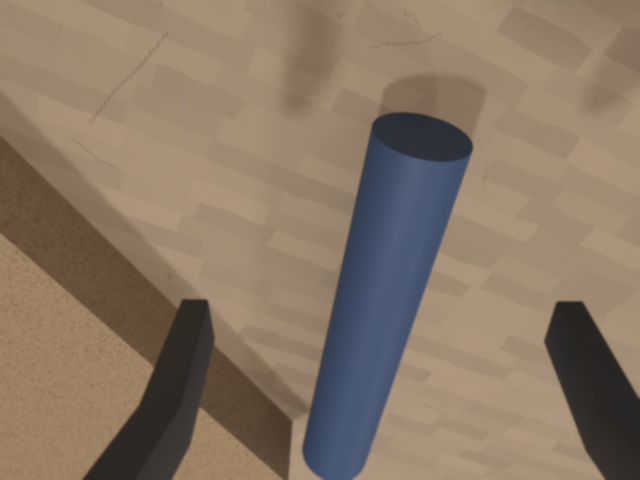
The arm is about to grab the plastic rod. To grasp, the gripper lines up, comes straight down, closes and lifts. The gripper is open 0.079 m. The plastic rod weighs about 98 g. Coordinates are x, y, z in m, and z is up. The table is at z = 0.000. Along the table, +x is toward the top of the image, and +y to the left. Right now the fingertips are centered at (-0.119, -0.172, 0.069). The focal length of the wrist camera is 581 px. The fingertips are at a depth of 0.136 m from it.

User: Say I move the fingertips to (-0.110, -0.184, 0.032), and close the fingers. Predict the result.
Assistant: The fingers miss it, and close on air.

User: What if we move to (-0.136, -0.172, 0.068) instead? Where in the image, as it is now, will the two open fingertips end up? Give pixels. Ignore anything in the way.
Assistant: (220, 367) and (531, 370)
